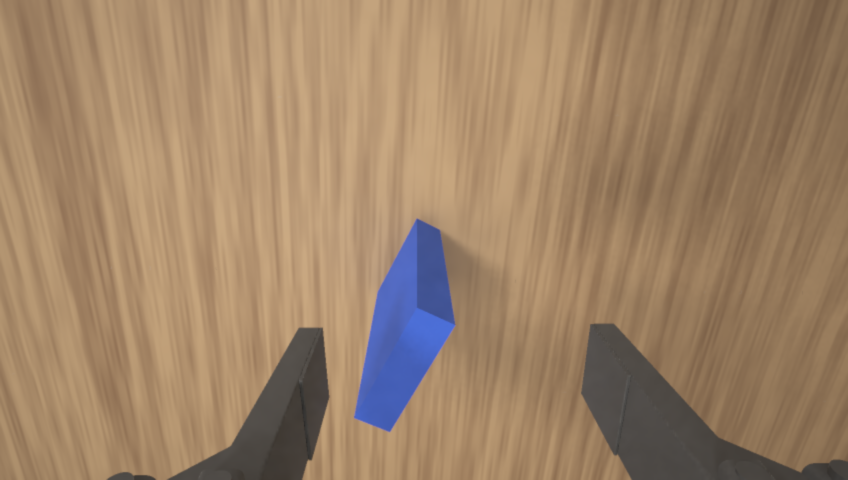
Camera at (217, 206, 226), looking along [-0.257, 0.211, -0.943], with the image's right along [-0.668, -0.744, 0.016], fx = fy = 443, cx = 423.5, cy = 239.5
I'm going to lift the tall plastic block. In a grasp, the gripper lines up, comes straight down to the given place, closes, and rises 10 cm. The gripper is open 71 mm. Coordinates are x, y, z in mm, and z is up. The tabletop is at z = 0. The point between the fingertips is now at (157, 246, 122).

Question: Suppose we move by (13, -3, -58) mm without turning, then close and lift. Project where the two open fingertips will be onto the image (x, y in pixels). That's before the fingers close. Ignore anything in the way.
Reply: (335, 249) and (518, 247)

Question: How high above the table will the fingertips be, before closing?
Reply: 65 mm

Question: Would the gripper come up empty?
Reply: Yes
